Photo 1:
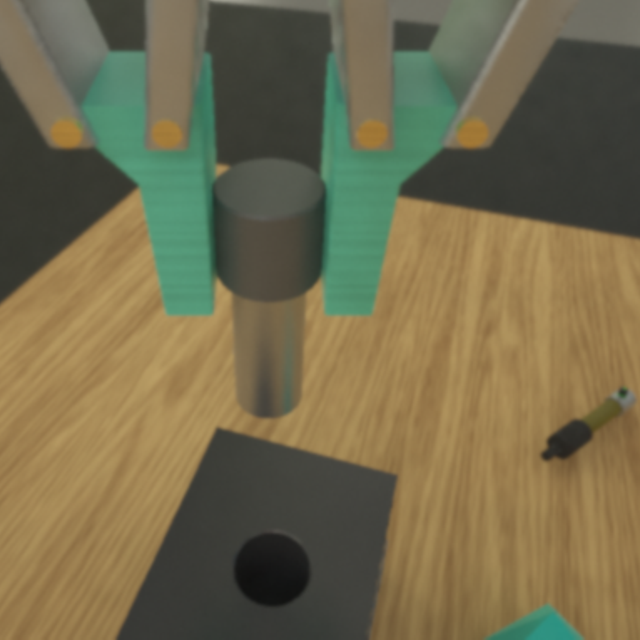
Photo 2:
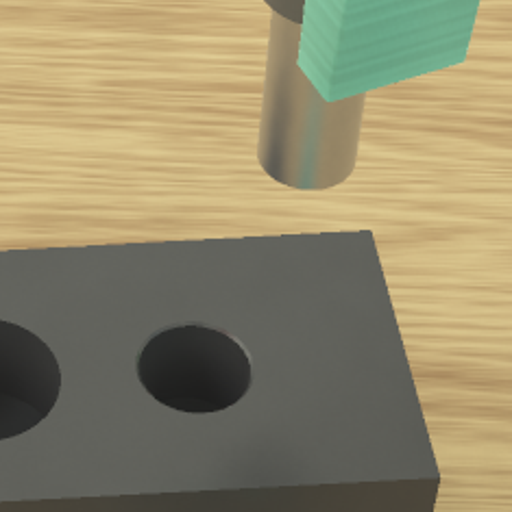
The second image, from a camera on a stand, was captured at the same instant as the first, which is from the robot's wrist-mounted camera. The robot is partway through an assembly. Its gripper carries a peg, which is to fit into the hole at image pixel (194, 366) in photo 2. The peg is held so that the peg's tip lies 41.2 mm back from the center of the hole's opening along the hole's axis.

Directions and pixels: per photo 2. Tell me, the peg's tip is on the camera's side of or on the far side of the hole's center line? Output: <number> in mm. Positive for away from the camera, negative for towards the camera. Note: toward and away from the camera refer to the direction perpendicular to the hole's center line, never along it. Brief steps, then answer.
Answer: Photo 2: tip at [305, 163], hole at [194, 366]
Photo 1: tip at [268, 398], hole at [272, 566]
Let g be the gap along the axis, d the offset away from photo 2's camera, and s the offset to the right in photo 2
s ≈ 13.9 mm
In photo 2 it looks 33.2 mm out along the axis: 0.63 g + 0.78 d - 0.02 s = 33.2
In photo 1 it looks -1.1 mm across the axis (right is positive): -0.86 d + 0.52 s = -1.1
Solving: g = 41.2 mm, d = 9.7 mm
Final answer: 9.7
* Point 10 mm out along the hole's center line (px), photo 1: [272, 543]
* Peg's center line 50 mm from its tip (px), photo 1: [269, 215]
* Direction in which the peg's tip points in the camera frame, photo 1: [0.00, 0.81, 0.59]
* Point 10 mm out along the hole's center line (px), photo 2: [198, 328]
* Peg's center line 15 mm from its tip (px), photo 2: [313, 95]
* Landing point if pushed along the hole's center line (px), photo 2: [283, 333]
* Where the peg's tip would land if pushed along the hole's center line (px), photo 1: [268, 504]

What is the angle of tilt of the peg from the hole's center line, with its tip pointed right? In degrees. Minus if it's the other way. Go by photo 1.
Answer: 0
